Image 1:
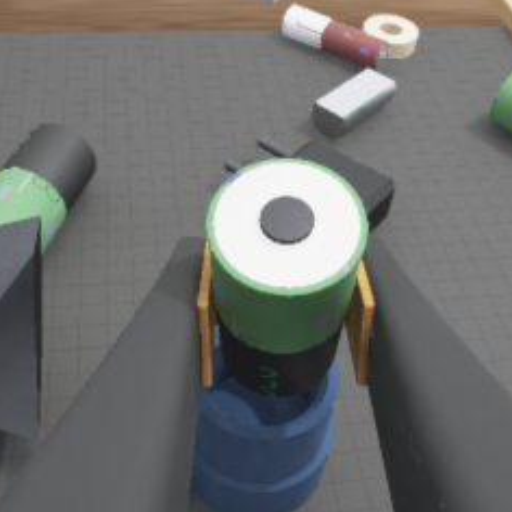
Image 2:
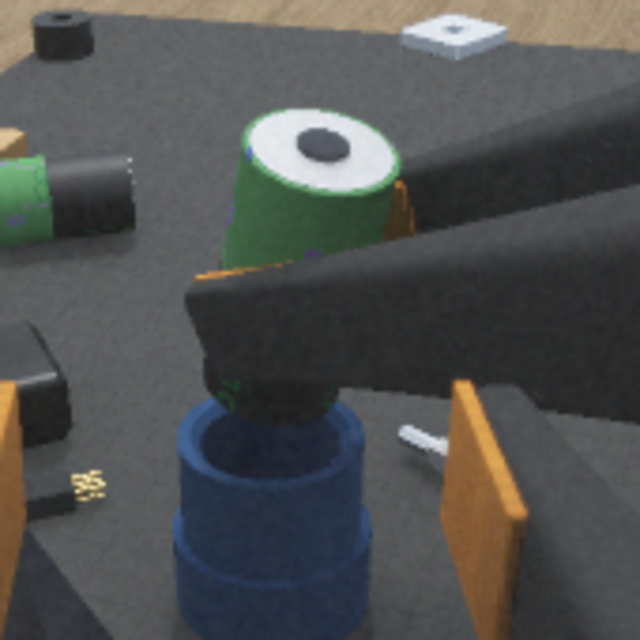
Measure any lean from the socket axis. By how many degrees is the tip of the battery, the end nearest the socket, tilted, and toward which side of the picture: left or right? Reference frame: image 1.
2° to the right
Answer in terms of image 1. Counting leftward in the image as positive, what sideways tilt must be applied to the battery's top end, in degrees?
-2°
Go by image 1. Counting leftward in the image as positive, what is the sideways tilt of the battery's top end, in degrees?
2°
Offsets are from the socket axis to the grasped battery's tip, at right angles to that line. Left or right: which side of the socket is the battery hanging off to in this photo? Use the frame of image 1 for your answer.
right
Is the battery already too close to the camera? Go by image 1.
No
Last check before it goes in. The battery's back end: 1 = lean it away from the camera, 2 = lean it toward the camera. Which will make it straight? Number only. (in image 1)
1
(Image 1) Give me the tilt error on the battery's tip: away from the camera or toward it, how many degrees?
Away from the camera, 14°
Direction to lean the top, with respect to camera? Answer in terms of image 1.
Away from the camera.
